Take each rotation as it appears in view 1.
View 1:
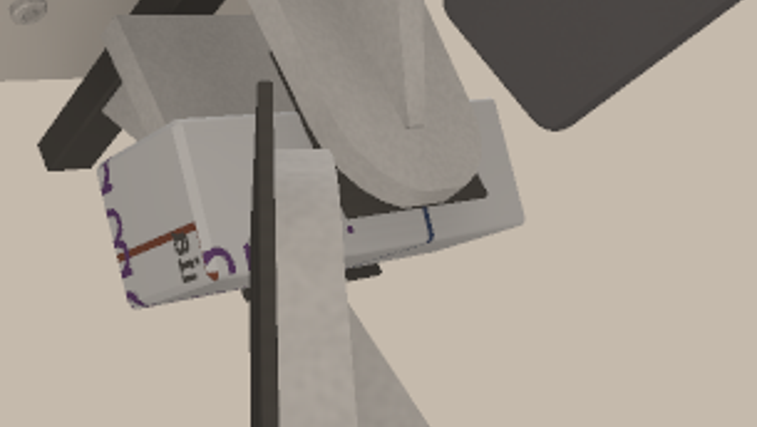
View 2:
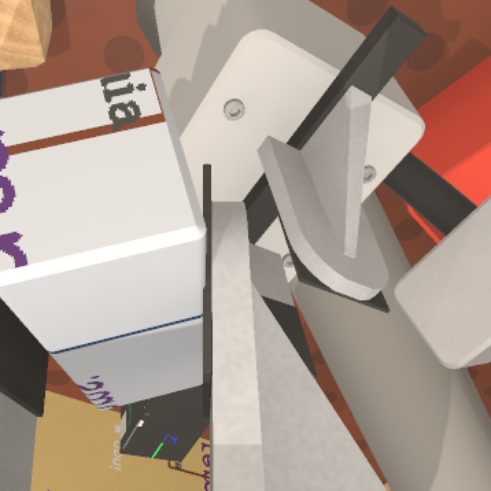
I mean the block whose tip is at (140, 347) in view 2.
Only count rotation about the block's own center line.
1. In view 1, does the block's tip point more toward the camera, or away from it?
toward
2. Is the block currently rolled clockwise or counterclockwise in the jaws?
clockwise
